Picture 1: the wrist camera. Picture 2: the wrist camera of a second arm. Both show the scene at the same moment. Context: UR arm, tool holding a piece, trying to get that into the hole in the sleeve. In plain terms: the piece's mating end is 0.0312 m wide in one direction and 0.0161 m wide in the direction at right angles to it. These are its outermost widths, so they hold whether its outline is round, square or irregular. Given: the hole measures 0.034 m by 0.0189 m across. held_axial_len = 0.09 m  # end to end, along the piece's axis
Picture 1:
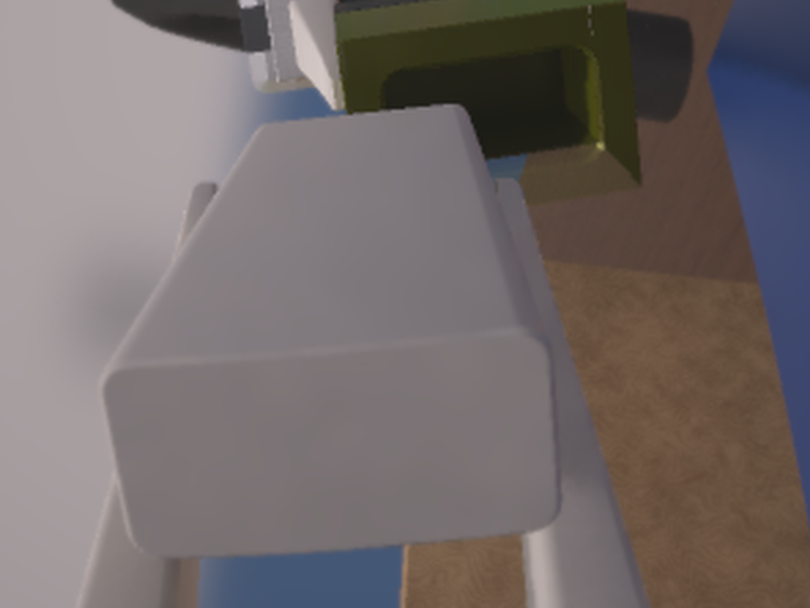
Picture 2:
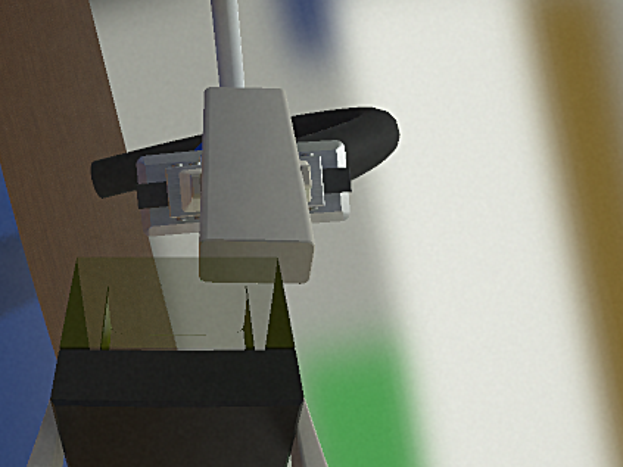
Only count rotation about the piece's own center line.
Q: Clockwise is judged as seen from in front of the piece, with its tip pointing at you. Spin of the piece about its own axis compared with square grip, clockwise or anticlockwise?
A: clockwise
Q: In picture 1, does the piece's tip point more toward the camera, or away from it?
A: away
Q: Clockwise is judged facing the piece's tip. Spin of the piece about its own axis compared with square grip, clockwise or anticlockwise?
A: clockwise
